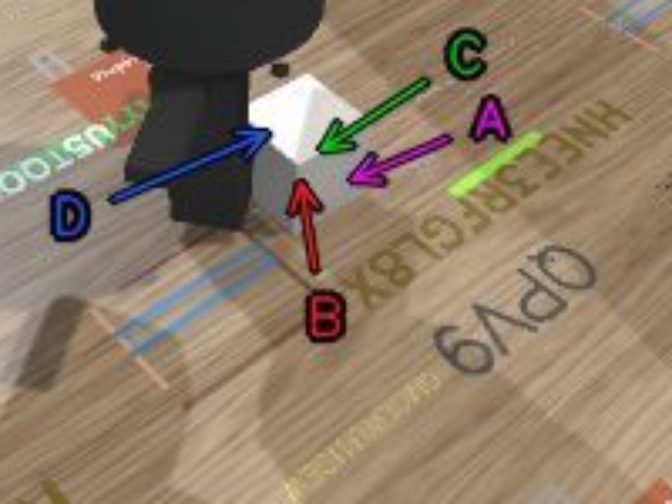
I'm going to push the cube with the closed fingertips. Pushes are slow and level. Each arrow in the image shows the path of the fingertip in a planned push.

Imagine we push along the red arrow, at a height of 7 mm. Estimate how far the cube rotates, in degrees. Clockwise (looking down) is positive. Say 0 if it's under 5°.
19
